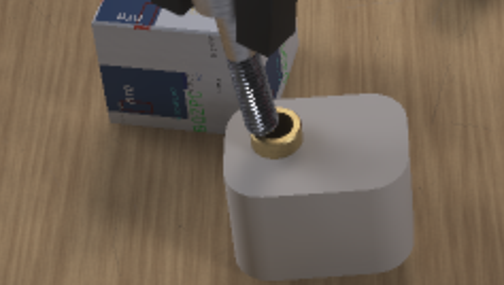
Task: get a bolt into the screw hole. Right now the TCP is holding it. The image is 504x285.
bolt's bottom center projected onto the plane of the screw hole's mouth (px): (263, 126)
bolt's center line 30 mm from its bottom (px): (234, 25)
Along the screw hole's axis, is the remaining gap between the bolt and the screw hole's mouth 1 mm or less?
yes
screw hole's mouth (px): (275, 125)
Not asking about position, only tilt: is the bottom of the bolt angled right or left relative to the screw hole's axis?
right
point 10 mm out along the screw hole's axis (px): (271, 95)
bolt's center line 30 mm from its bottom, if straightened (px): (251, 32)
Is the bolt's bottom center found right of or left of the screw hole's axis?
left
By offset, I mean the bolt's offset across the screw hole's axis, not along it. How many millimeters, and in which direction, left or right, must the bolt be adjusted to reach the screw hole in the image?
3 mm, right
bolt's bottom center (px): (262, 124)
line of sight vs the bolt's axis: 50°
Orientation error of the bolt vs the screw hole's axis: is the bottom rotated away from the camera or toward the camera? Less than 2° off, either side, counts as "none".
toward
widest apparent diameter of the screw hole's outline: 37 px
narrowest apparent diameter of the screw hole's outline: 26 px
